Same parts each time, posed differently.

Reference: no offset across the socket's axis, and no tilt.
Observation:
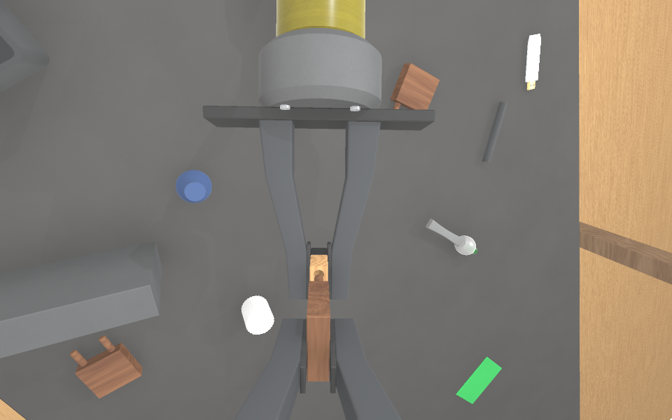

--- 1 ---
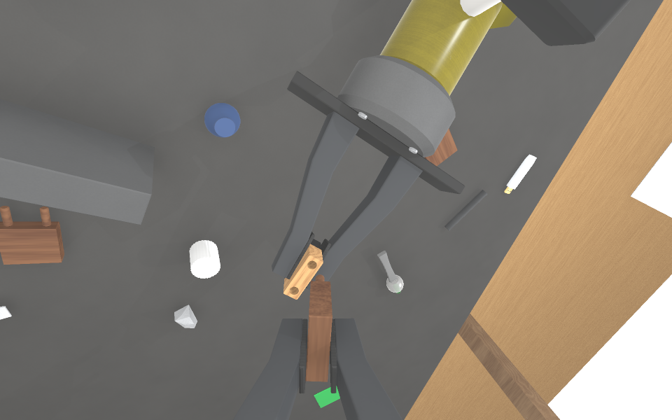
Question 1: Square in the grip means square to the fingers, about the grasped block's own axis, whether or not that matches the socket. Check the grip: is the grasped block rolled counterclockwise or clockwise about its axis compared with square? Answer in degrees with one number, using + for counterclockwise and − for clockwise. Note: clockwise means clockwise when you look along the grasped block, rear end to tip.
-3
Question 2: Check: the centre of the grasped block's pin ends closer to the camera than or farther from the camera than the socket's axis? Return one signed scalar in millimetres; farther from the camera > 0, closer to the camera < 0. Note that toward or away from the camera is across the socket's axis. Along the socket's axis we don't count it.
-2.1
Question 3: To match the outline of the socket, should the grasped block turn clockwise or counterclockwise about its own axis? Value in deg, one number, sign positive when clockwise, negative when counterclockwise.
+29
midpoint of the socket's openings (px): [302, 278]
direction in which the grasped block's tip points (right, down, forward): [-0.03, -0.30, 0.95]

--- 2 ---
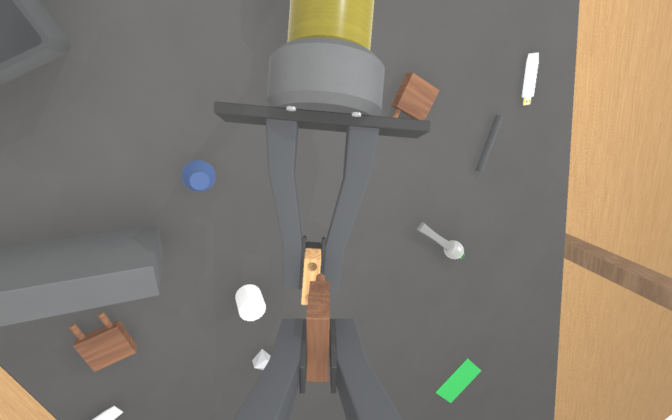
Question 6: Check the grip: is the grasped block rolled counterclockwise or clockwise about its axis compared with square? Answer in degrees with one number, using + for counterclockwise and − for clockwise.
0
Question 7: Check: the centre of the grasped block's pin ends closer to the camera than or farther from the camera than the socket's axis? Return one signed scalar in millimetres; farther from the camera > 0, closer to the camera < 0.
-3.0
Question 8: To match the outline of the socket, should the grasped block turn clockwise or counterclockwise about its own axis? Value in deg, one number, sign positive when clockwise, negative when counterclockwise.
+4
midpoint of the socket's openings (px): [310, 282]
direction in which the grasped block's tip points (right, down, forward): [0.00, -0.33, 0.95]

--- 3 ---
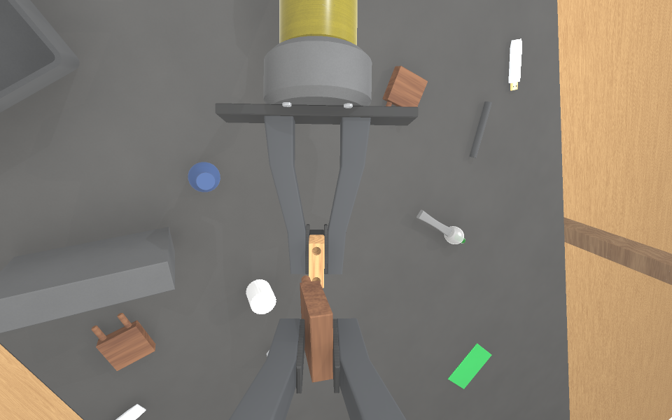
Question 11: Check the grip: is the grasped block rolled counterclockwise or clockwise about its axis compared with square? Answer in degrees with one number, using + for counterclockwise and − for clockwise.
+2
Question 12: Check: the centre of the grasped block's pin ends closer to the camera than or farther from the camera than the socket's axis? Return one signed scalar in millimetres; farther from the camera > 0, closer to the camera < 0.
+2.0
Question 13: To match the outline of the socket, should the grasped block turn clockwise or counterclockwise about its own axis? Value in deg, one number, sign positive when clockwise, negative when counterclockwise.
+2
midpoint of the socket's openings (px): [316, 266]
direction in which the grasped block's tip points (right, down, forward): [-0.22, -0.28, 0.93]

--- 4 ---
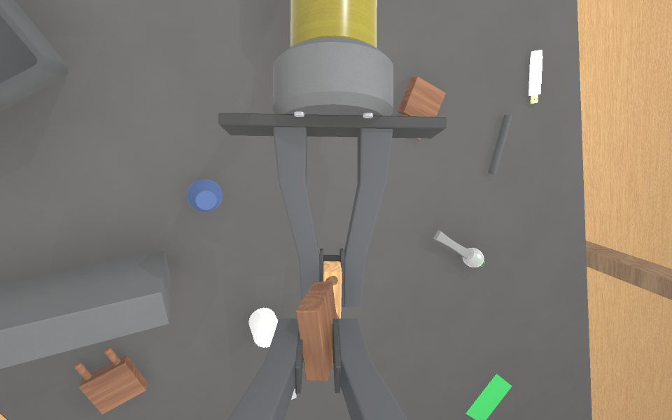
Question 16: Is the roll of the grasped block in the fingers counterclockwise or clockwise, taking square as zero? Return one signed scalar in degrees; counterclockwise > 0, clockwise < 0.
+8
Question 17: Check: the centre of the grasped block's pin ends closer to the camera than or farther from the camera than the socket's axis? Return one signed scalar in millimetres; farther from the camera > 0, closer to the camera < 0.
0.0
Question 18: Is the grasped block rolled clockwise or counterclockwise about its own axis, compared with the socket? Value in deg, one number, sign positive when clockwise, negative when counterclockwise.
-8
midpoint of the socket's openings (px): [332, 298]
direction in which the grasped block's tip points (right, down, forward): [0.20, -0.22, 0.96]

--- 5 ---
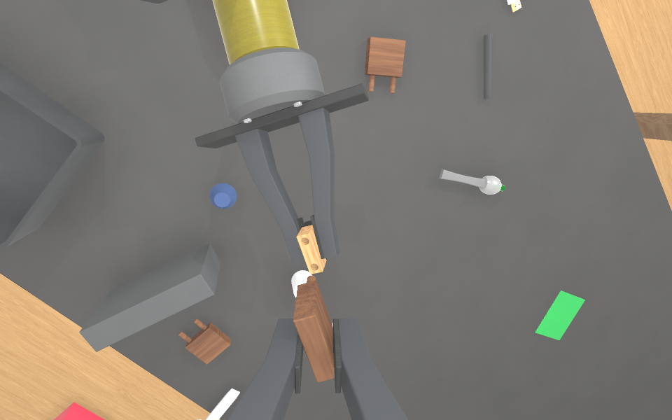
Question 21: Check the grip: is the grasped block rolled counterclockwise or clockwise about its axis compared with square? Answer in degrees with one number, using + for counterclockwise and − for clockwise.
+18
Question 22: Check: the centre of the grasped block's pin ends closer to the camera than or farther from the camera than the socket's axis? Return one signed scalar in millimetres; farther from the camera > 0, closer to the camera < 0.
-9.3
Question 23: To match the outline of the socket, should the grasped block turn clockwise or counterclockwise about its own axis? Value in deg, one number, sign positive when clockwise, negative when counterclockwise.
0
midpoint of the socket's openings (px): [309, 254]
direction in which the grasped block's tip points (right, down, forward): [-0.03, -0.30, 0.95]

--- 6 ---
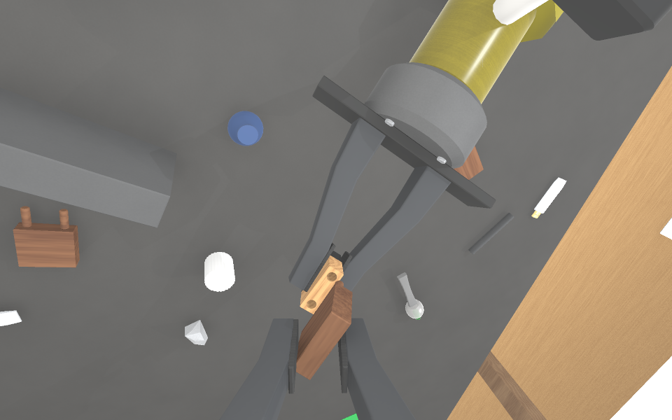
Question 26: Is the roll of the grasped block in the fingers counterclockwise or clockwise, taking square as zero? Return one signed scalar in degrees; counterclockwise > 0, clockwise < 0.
-31
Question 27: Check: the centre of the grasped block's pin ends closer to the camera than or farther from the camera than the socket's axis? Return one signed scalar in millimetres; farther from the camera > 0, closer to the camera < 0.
+0.5
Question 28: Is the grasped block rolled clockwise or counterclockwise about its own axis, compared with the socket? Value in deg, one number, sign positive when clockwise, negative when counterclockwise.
-2
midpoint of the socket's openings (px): [321, 290]
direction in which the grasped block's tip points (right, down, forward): [0.07, -0.22, 0.97]

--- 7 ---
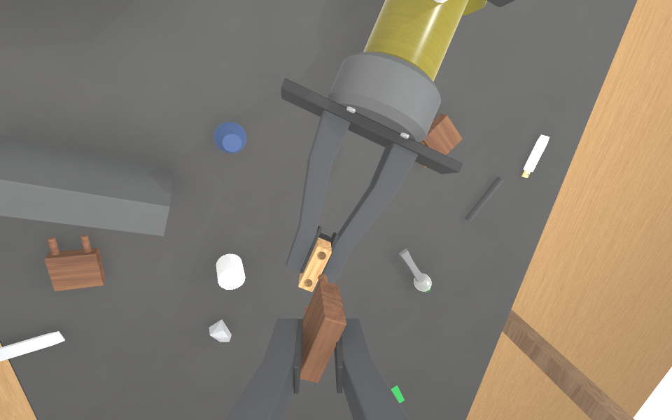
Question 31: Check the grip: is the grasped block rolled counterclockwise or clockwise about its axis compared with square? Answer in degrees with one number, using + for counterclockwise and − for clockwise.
-21
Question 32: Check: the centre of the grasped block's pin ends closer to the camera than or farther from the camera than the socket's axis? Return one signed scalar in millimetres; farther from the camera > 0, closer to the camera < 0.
-1.7
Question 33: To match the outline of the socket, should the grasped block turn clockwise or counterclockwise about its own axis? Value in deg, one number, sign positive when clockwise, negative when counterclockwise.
+3
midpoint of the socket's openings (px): [314, 269]
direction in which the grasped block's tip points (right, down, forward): [-0.10, -0.35, 0.93]
